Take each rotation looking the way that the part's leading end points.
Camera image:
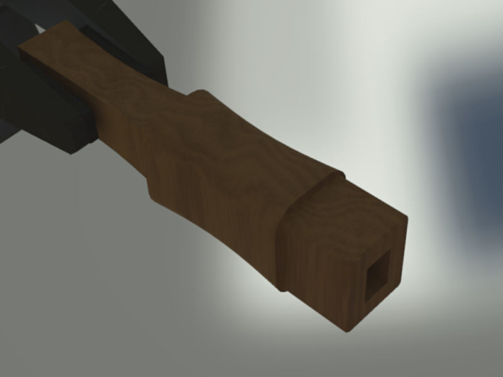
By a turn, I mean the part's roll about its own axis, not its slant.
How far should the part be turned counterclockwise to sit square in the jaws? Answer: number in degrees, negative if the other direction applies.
-4
